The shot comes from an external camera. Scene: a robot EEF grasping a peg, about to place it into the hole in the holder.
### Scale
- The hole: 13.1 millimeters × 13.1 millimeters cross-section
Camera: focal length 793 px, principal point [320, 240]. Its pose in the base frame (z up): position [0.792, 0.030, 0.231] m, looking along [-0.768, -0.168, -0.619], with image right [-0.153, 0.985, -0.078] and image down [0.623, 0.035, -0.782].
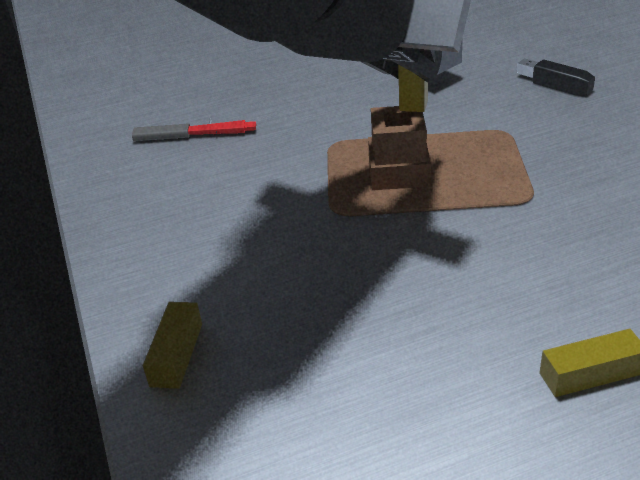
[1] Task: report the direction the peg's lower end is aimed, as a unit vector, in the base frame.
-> [0.05, 0.01, -1.00]
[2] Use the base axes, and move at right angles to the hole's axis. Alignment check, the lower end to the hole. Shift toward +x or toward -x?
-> +x
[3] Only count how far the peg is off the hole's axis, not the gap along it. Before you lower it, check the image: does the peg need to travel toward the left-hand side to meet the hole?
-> Yes
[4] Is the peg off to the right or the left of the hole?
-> It's off to the right.
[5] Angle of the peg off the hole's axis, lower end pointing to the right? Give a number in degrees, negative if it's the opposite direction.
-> 0
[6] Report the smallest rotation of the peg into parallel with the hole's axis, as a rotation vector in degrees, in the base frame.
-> [0, 3, 0]
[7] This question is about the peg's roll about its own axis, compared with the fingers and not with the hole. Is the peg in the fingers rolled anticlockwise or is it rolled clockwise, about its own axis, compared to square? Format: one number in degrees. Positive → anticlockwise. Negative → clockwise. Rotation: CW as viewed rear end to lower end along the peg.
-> +17
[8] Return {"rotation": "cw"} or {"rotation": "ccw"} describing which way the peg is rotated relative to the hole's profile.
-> {"rotation": "cw"}
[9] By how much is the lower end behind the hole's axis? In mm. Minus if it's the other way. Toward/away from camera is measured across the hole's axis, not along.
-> +7.0
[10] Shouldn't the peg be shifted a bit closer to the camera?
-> Yes
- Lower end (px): [413, 105]
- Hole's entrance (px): [397, 118]
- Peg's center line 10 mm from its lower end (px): [413, 87]
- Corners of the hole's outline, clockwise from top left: [383, 113], [410, 111], [412, 124], [385, 126]
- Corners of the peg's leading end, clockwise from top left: [403, 99], [427, 100], [424, 112], [399, 110]
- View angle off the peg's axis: 64 degrees
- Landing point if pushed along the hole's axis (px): [413, 111]
